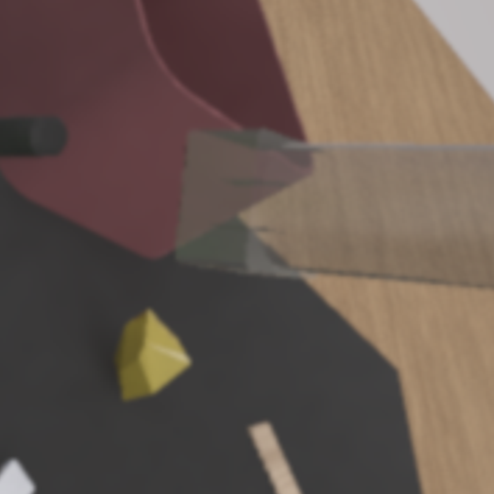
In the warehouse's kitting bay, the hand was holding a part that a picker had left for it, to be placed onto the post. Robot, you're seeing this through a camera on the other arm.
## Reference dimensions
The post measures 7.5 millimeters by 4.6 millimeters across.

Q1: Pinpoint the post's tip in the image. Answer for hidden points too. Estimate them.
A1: (54, 136)
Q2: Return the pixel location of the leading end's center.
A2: (219, 204)
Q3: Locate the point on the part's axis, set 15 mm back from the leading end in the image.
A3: (350, 210)
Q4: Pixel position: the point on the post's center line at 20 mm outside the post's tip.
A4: (220, 133)
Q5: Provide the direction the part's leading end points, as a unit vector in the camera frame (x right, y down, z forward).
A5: [-0.74, -0.06, 0.67]
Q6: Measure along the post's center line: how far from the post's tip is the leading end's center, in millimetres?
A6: 15.8 mm
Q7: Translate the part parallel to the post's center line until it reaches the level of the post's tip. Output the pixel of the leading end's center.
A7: (97, 200)
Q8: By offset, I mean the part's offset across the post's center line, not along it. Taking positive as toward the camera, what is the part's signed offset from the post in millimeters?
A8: -9.7 mm
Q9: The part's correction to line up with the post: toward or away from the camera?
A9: Toward
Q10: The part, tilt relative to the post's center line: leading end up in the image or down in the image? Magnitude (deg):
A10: Up, 1°
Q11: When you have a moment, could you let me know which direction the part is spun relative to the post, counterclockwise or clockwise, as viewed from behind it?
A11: Clockwise
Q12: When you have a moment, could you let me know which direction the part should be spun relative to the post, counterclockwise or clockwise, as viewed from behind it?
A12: Counterclockwise
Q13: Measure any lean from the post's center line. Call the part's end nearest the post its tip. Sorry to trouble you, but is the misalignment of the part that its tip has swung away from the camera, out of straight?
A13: Yes
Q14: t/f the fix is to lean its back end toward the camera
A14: false
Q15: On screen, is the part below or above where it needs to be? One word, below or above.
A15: below
